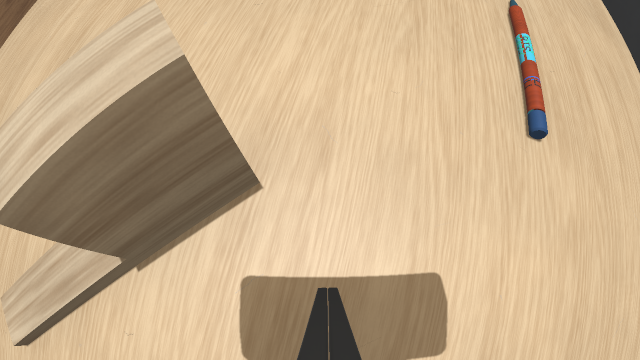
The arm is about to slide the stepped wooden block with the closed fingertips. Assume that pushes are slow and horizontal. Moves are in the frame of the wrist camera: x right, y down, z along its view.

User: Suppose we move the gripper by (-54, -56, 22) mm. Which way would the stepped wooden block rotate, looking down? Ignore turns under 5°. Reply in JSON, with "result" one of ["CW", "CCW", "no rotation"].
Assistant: {"result": "CCW"}

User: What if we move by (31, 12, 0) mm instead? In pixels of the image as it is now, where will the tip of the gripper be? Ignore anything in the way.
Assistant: (412, 322)
